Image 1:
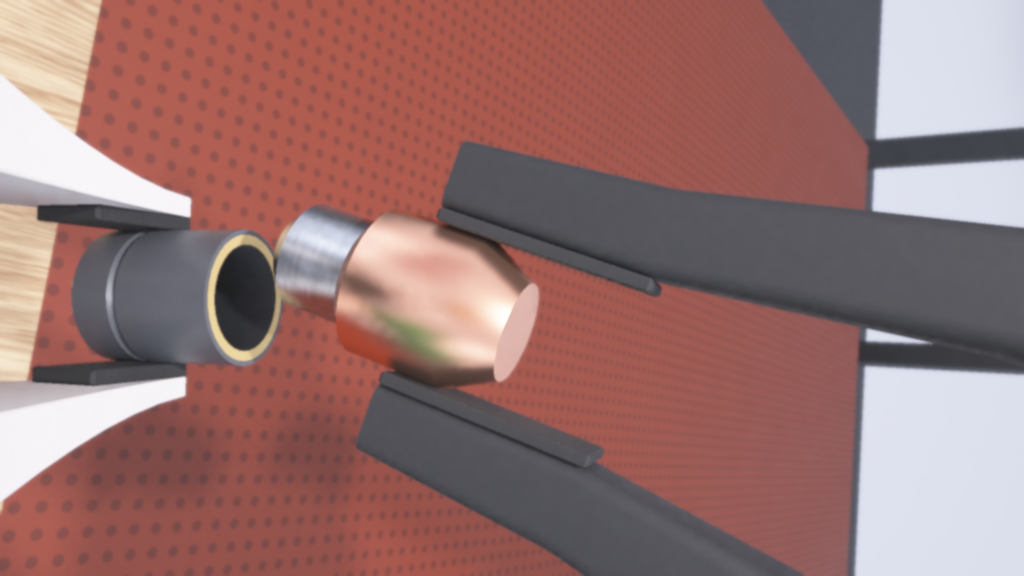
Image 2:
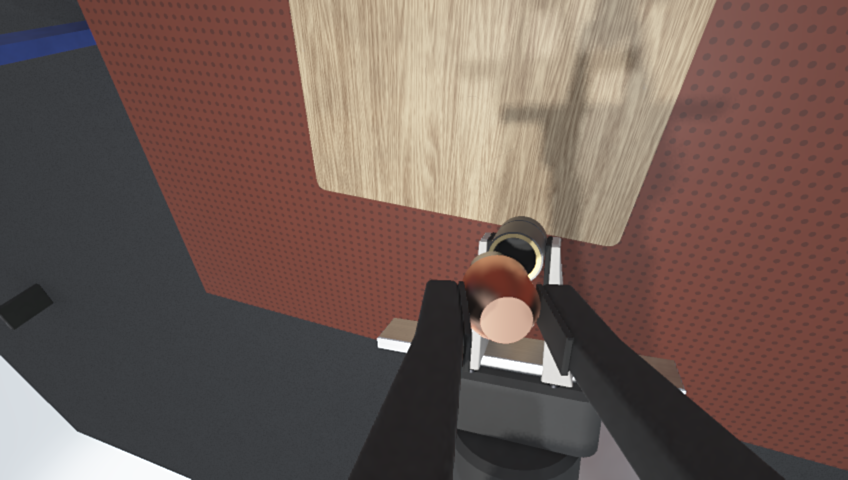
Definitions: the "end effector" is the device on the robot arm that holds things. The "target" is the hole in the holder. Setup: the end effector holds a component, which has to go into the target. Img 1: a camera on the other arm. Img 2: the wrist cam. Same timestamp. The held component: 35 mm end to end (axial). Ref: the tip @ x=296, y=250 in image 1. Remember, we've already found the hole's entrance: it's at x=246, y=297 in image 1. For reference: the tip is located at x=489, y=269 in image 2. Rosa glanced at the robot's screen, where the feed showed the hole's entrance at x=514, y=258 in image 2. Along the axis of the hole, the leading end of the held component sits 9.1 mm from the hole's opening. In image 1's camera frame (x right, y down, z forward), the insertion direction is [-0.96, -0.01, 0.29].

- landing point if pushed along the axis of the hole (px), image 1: x=241, y=250
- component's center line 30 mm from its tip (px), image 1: x=481, y=319
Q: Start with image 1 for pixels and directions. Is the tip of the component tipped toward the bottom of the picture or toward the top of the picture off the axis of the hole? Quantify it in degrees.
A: up, 18°
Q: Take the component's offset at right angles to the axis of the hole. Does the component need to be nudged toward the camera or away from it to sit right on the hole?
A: Away from it
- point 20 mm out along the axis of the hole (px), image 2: x=505, y=280
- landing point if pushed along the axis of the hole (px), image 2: x=494, y=260
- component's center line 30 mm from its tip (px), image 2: x=503, y=311
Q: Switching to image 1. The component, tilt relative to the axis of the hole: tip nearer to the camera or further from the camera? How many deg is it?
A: further, 1°
